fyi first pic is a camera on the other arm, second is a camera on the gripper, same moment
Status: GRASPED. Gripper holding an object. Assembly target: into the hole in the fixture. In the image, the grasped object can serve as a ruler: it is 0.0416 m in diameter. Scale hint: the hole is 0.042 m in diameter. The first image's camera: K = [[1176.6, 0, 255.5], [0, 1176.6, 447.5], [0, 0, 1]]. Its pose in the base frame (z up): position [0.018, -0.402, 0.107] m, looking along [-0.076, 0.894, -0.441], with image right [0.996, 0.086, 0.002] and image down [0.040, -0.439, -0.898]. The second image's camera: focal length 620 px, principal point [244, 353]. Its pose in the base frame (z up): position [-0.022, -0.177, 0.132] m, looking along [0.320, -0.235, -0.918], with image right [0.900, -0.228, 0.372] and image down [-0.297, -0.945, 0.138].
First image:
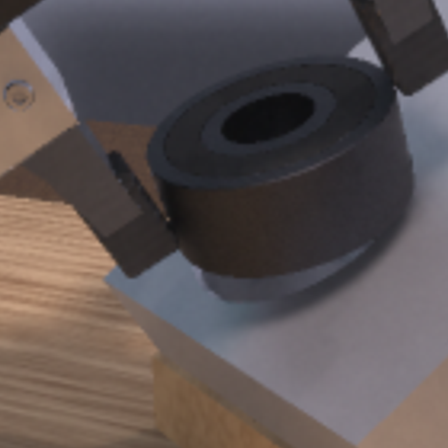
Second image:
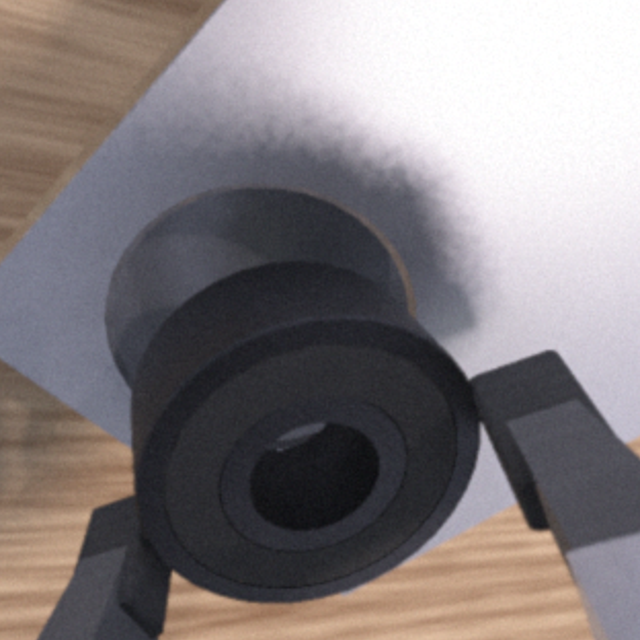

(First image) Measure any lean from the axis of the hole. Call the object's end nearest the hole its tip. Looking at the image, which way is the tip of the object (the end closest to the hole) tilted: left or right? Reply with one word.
left
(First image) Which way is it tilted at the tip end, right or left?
left
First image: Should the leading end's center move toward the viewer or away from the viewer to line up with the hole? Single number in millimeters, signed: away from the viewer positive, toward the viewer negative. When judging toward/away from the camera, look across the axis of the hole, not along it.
7.7
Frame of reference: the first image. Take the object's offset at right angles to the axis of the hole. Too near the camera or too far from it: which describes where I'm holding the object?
Too near the camera.
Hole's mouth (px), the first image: [299, 213]
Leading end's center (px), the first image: [293, 204]
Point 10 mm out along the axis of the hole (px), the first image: [273, 170]
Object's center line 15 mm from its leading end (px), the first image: [270, 125]
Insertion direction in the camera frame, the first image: [0.48, 0.62, 0.62]
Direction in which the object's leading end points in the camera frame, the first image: [0.27, 0.72, 0.64]
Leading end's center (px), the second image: [281, 403]
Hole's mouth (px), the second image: [259, 334]
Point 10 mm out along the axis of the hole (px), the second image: [259, 376]
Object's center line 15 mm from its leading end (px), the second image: [311, 471]
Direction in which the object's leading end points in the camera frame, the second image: [-0.19, -0.46, 0.87]
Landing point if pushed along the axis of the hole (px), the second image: [280, 375]
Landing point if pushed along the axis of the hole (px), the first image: [310, 233]
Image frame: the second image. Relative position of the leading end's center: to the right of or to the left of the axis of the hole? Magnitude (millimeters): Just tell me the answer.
Right, 3.0 mm
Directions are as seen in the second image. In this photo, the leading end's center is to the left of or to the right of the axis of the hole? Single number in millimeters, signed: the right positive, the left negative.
3.0
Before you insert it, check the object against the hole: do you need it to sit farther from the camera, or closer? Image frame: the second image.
Closer
